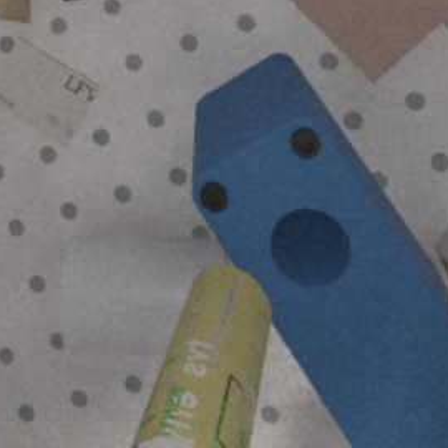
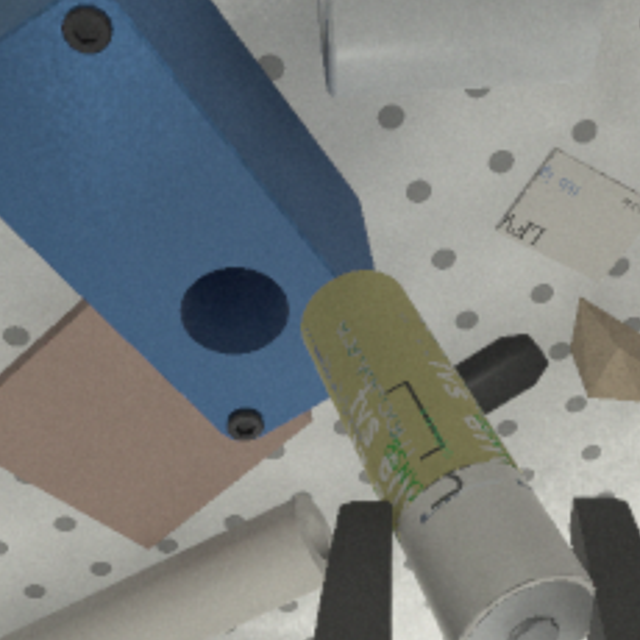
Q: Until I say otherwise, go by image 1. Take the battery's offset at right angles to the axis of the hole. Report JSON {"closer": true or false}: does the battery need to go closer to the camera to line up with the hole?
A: {"closer": true}
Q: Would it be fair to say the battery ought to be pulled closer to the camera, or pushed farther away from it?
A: pulled
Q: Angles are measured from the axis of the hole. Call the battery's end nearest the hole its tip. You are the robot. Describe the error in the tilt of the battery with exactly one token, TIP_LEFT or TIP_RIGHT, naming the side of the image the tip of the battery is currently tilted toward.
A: TIP_RIGHT
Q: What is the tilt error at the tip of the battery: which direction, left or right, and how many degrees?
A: Right, 12°
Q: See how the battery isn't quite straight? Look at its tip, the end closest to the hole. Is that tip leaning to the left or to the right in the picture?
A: Right
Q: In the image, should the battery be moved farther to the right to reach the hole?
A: Yes
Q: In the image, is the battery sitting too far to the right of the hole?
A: No
